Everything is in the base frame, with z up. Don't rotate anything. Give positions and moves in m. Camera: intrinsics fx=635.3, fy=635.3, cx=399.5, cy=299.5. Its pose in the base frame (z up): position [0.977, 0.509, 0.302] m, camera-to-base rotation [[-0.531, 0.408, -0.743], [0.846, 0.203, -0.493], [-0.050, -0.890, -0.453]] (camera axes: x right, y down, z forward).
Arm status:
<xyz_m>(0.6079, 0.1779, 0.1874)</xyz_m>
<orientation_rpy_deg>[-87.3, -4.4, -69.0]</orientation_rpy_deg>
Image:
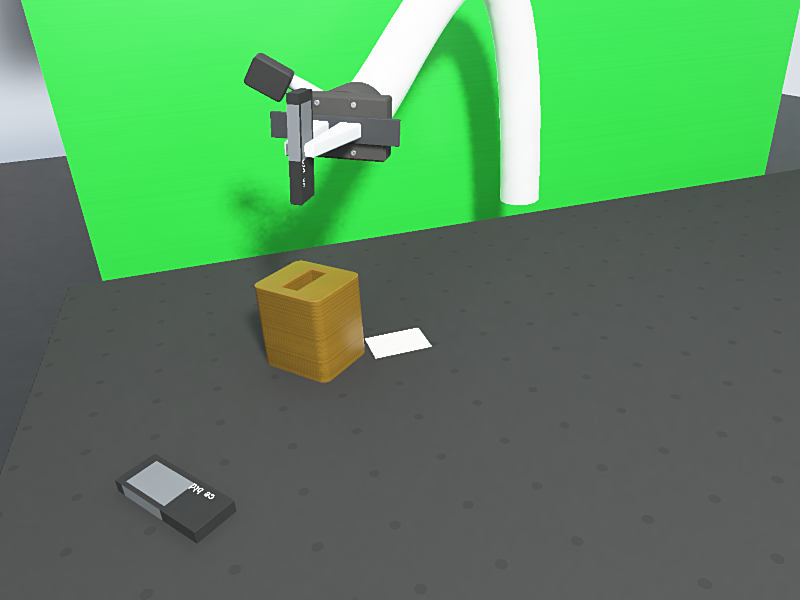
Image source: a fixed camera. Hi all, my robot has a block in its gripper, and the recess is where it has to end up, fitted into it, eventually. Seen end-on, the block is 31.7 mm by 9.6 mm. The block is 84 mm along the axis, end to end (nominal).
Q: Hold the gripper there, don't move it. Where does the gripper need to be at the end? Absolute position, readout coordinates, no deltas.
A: (0.6079, 0.1779, 0.1874)
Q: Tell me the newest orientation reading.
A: [-87.3, -4.4, -69.0]
